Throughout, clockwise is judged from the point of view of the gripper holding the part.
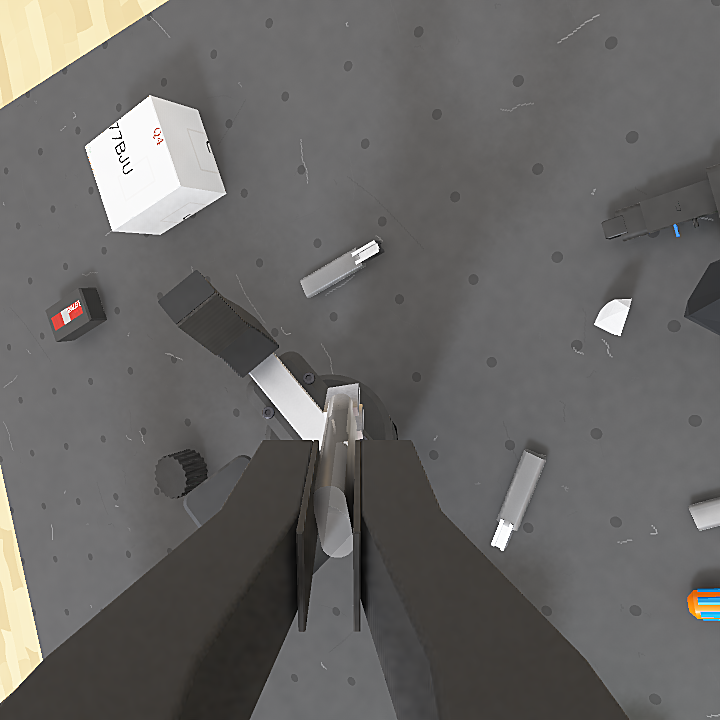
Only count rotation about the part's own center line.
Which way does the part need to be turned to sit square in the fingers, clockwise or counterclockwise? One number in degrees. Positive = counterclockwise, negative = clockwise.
-10

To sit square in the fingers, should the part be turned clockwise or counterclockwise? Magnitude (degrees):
Clockwise, 10°
